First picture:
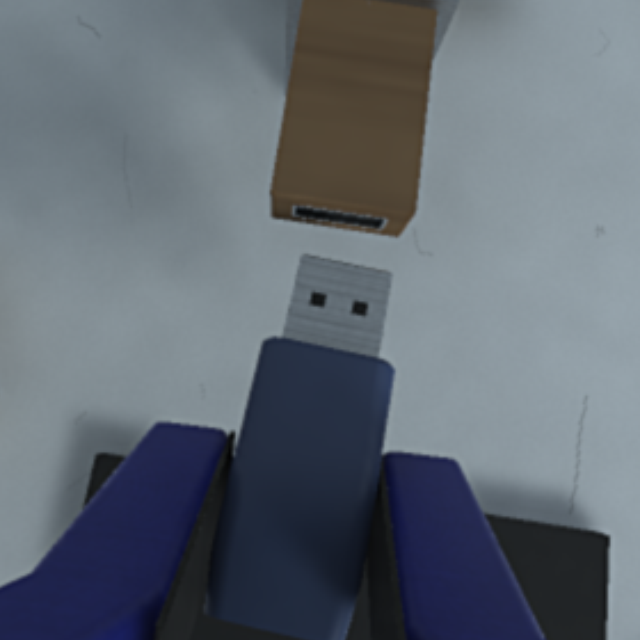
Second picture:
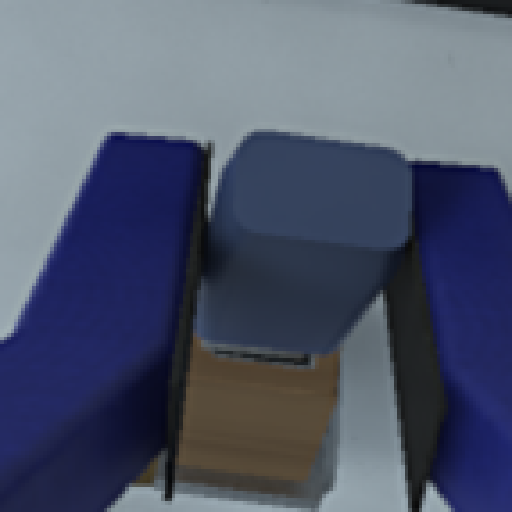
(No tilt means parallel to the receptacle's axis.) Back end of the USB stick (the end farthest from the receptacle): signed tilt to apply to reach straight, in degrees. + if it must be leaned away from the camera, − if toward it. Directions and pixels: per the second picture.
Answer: 8.6°

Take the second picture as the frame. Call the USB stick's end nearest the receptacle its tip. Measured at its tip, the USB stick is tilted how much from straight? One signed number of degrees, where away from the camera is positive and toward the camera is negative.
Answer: +8.6°

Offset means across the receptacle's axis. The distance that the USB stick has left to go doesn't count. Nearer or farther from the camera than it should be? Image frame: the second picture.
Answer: nearer

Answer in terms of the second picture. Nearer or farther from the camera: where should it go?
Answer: farther

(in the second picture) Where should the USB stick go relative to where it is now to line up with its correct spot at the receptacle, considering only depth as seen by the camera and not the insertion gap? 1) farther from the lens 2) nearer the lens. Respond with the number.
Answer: 1

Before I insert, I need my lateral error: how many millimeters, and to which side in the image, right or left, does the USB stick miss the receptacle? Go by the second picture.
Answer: 1 mm, left

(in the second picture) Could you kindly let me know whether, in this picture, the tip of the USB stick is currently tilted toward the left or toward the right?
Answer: The tip is tilted toward the left.

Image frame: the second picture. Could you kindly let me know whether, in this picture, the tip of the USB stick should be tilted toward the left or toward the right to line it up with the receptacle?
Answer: The tip should be tilted toward the right.
